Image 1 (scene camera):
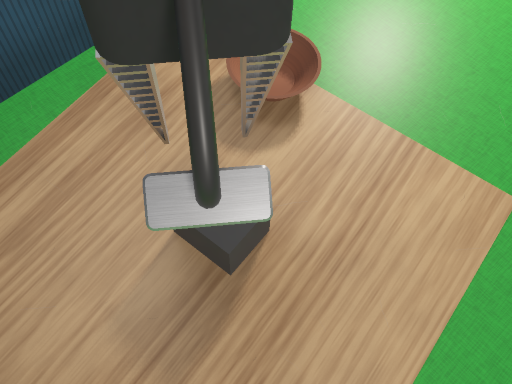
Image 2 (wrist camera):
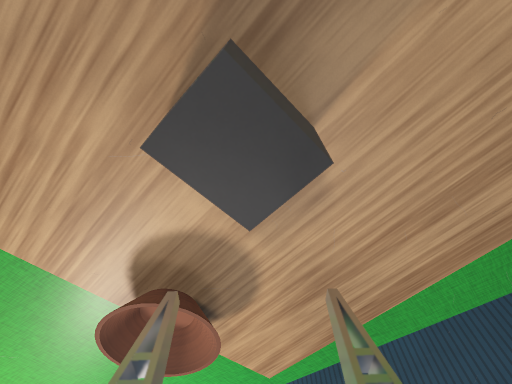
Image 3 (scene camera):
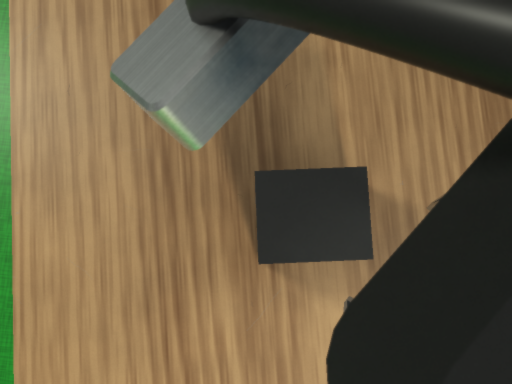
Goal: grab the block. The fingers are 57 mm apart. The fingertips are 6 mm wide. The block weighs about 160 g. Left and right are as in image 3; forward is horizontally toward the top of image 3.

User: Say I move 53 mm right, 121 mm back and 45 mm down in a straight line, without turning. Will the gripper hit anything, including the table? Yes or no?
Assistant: No
